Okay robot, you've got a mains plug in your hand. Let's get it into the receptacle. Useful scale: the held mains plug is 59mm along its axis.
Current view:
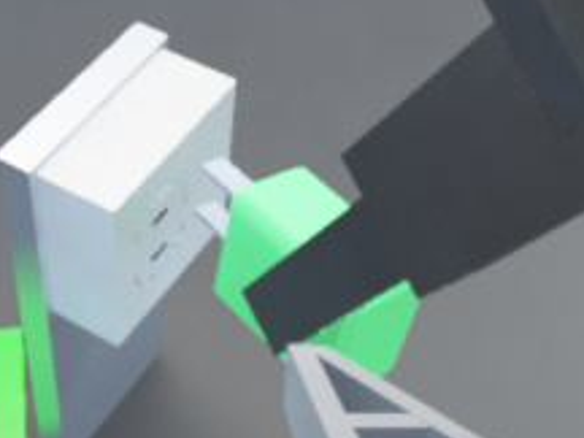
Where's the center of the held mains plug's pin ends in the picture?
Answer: [207, 184]

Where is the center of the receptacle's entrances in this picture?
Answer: [159, 234]

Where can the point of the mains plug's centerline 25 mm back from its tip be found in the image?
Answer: [274, 246]

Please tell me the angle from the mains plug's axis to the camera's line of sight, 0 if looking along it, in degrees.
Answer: 54

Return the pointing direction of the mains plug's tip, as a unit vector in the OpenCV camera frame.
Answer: [-0.56, -0.65, 0.51]

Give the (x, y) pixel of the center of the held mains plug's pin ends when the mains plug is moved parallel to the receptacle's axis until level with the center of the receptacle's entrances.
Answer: [176, 170]

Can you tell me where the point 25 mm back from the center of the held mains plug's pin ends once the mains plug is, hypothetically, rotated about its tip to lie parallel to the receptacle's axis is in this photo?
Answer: [300, 228]

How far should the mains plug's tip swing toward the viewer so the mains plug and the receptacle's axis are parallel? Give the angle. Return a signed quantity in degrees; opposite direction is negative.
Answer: 16

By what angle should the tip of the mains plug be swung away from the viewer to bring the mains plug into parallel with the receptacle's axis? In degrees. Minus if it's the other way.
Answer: -16

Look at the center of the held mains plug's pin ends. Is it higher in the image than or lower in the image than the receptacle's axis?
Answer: Higher

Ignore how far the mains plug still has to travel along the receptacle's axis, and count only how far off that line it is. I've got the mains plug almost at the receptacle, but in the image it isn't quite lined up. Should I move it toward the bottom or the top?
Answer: bottom

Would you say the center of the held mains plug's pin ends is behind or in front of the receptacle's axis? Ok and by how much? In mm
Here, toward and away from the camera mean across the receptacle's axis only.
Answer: 8.4 mm in front

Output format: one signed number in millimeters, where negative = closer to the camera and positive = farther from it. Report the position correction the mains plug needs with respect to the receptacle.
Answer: 8.4

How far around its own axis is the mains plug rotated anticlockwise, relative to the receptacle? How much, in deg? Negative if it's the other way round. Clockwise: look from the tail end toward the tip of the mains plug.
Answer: -10

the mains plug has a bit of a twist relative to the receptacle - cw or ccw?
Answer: cw

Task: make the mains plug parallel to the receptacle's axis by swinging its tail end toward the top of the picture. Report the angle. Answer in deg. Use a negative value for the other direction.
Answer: 14

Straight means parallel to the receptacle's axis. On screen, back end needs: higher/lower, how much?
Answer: Higher, 14°
